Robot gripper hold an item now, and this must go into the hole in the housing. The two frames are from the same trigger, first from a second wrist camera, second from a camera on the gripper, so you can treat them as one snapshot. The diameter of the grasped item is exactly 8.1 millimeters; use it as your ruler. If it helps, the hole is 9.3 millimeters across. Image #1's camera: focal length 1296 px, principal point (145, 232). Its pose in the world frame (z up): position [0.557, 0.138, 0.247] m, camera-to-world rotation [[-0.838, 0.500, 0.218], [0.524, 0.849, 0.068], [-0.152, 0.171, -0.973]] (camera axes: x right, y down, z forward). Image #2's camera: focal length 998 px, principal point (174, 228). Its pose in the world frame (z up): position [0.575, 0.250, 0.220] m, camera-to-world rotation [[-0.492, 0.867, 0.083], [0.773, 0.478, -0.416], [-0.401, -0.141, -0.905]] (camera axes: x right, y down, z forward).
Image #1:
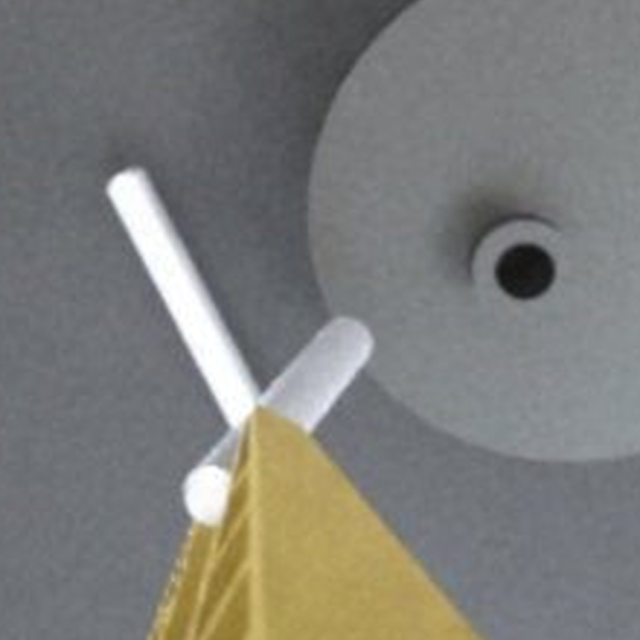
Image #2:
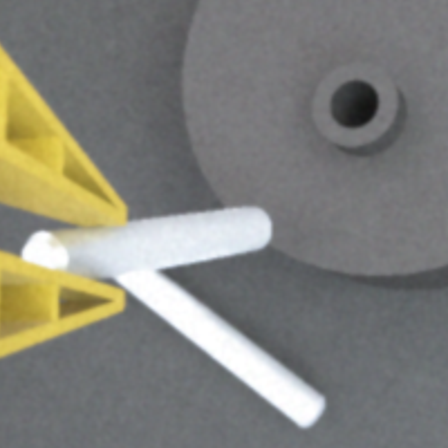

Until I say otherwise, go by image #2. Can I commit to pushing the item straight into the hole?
Not yet. Tilt the item's rear end 12 degrees right and 12 degrees up in the image, pivoting on its tip. Move the item 19 mm right and 22 mm up in the image. Then push it straight in.
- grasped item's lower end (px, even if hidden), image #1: (348, 339)
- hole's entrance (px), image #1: (525, 271)
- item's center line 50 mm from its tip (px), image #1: (241, 467)
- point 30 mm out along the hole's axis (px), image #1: (555, 316)
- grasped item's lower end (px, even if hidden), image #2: (255, 227)
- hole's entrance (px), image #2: (354, 104)
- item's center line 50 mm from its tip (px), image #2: (86, 254)
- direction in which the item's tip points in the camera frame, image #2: [0.57, -0.08, 0.82]
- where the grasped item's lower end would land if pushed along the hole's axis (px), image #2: (257, 228)
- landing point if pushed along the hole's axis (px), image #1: (348, 337)

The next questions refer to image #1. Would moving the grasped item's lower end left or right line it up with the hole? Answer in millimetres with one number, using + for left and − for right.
-27

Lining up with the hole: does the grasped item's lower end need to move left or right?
right
